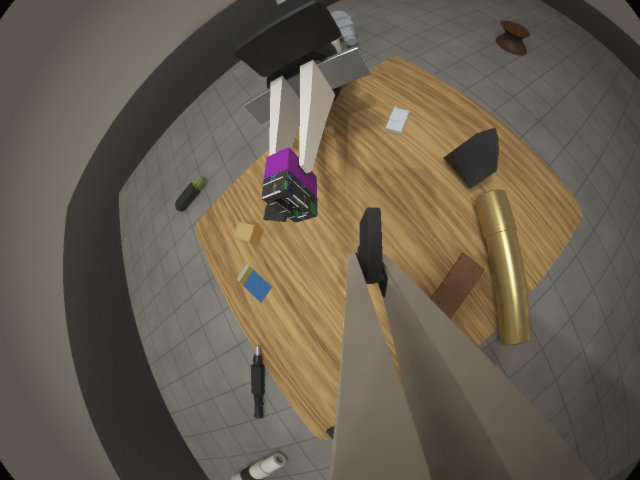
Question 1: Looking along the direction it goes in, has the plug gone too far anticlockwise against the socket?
No

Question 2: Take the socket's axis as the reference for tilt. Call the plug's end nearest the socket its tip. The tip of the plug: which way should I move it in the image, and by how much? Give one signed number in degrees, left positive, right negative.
3.4°

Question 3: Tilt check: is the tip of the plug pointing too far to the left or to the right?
right

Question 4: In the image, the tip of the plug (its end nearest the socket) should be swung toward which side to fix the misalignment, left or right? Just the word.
left

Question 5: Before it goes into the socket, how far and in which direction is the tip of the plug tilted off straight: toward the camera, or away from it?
9.9° toward the camera

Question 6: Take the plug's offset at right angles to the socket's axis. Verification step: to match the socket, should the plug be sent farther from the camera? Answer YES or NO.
YES

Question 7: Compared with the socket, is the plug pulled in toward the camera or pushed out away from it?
Pulled in

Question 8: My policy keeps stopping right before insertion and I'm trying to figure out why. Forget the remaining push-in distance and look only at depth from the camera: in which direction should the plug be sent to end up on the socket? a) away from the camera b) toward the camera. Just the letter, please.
a

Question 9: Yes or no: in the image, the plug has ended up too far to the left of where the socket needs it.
No

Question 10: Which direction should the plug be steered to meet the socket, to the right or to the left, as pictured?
It should be steered to the left.

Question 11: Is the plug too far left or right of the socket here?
right
